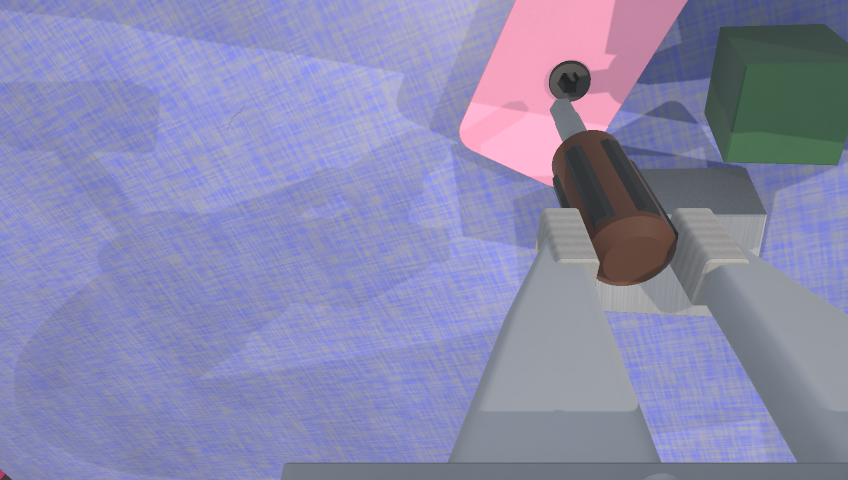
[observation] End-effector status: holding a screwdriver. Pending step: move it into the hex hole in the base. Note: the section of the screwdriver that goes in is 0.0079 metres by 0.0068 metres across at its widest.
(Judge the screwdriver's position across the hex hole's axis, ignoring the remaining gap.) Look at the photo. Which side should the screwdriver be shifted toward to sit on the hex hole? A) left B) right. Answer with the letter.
B

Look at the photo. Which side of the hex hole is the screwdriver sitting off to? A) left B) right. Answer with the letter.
A

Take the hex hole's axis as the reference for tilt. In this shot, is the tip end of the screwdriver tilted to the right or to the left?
It's tilted to the left.

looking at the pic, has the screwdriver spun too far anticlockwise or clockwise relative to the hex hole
clockwise

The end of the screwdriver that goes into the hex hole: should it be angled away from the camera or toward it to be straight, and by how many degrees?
Away from the camera, 2°

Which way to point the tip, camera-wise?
Away from the camera.

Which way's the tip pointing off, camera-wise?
Toward the camera.

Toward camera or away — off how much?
3.6 mm away from the camera.

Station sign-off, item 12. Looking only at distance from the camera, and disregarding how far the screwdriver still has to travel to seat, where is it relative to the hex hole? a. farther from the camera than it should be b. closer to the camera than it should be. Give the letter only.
a
